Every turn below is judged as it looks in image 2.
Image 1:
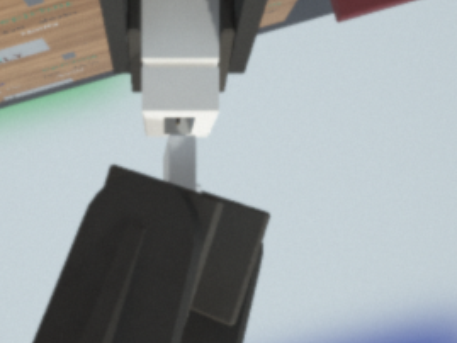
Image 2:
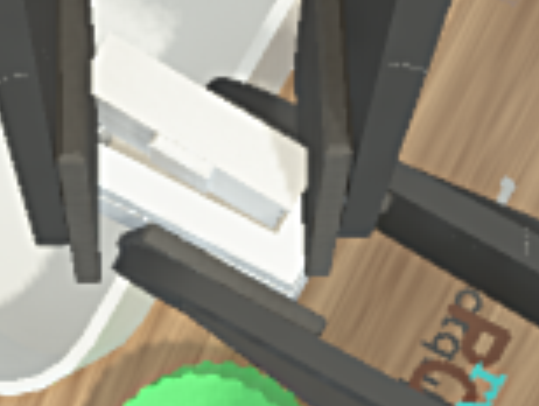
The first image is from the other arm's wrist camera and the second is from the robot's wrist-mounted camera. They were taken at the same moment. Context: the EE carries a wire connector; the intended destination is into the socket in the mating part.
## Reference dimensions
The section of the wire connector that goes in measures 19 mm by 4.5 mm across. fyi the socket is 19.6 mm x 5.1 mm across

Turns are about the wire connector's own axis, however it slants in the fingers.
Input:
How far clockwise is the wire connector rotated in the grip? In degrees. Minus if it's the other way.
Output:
31.9

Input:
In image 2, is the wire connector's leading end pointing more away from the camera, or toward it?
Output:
Away

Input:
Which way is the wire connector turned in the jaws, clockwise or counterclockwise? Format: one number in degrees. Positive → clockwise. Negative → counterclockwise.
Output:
31.9
